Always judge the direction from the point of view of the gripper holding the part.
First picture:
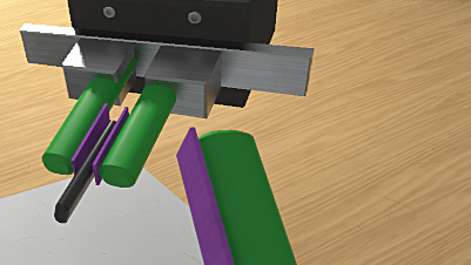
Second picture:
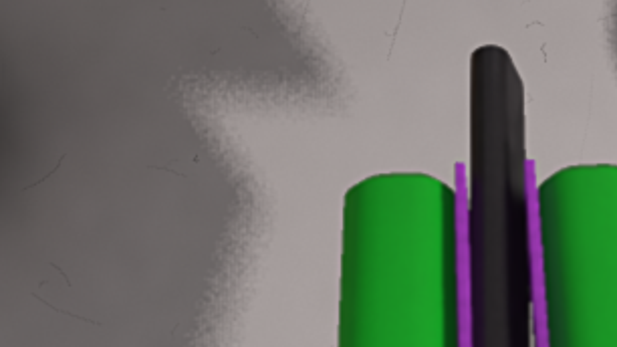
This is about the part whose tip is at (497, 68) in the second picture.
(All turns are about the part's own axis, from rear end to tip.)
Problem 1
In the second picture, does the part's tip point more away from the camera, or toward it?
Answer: Away

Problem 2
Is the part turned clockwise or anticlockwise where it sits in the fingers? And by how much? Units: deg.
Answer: 17° anticlockwise

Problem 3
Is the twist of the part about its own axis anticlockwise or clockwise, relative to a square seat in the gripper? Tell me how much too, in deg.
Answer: 17° anticlockwise
